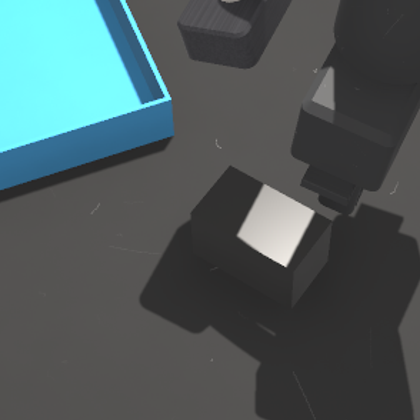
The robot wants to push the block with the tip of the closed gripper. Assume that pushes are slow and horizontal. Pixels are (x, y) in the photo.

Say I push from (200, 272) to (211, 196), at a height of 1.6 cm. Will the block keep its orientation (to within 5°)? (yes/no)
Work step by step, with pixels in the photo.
In the photo, it goes mostly up.
The center of mass is at (260, 237). Projected to the push's height, it's at (260, 242).
The push's line passes left of the center of mass.
Pushing up, left of the center of mass, turns it clockwise.
Answer: no
